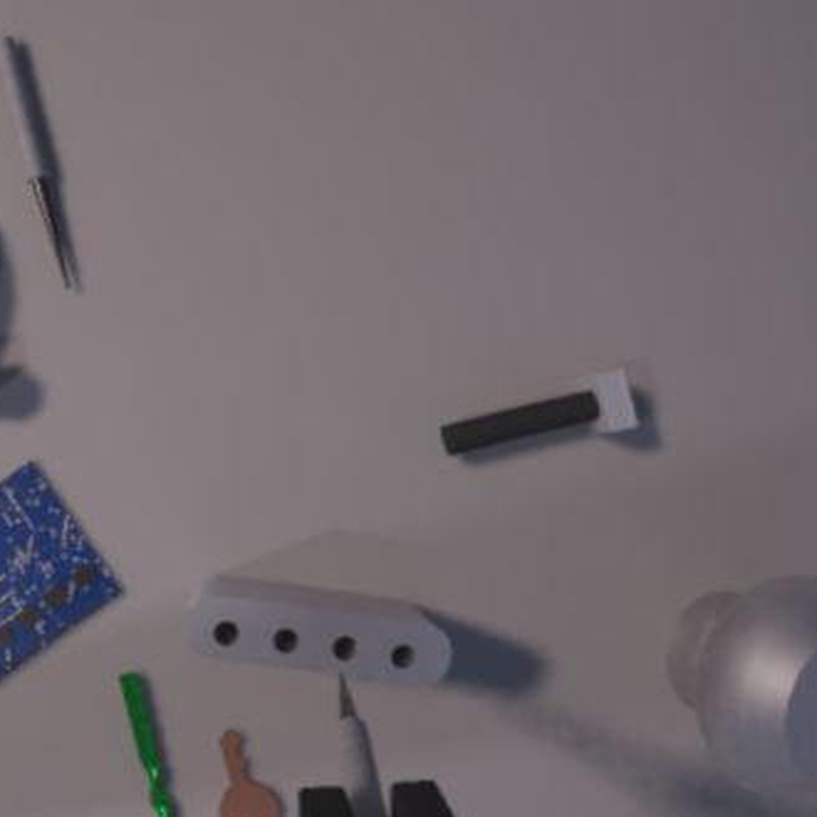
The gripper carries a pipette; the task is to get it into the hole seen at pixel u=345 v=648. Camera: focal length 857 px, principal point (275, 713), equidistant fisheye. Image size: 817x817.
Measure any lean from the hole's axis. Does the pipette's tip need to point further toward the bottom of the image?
Yes
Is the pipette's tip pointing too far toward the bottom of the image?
No
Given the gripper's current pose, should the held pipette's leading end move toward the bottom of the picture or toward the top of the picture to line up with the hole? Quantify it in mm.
up, 6.5 mm
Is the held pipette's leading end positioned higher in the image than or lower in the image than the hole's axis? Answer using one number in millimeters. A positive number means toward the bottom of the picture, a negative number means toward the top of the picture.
+6.5
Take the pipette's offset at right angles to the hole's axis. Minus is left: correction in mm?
2.1 mm
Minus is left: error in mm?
-2.1 mm
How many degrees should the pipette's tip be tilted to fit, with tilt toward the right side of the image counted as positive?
-3°
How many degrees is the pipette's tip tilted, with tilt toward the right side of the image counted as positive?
3°
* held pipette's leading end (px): (341, 674)
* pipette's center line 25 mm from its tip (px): (346, 701)
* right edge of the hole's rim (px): (357, 648)
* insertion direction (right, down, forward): [-0.04, -0.28, 0.96]
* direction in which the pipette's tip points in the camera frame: [0.01, -0.36, 0.93]
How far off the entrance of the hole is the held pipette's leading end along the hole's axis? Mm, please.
Hard to tell from nearly end-on: about 0 to 29 mm. A side view would settle it.
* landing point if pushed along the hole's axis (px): (338, 668)
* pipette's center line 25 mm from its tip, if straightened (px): (350, 694)
